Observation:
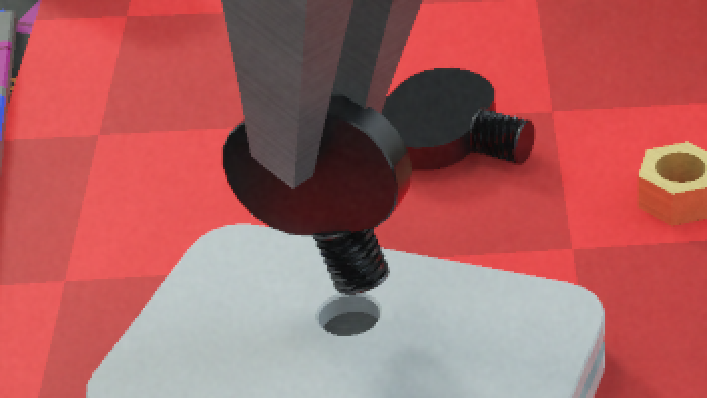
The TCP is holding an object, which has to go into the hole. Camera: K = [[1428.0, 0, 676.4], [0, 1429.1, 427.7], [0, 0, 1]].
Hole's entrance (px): x=348, y=313
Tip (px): x=363, y=280
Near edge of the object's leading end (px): x=364, y=293
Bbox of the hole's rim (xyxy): [318, 293, 379, 333]
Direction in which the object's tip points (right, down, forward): [0.22, 0.78, 0.58]
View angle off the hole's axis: 49°
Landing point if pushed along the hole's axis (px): x=370, y=325
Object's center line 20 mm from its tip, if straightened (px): x=347, y=185
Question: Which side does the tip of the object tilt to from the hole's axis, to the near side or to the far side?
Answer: Near side
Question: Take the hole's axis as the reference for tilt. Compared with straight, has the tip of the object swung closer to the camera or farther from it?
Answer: closer
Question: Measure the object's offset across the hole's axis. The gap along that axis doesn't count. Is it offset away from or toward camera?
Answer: Toward
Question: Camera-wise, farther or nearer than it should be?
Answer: Nearer
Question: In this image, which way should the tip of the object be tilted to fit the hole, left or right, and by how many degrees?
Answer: Left, 12 degrees
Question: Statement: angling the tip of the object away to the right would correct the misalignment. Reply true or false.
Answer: false
